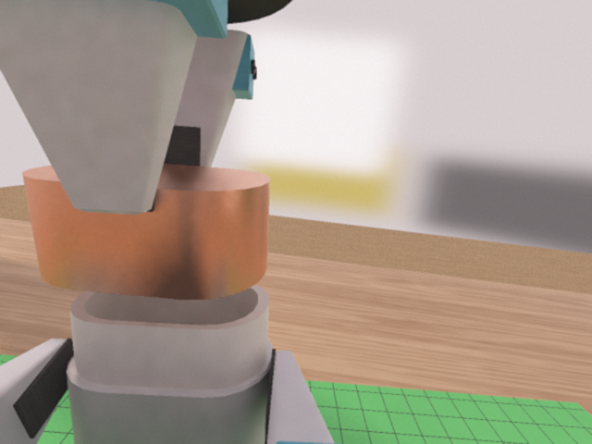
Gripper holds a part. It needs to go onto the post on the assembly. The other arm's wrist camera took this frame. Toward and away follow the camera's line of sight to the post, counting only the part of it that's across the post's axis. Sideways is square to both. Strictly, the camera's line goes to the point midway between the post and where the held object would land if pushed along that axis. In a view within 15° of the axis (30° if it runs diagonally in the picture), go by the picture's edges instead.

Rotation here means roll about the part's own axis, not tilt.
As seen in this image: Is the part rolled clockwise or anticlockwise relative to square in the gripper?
Clockwise
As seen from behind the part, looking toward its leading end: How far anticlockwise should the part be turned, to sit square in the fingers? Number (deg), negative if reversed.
7
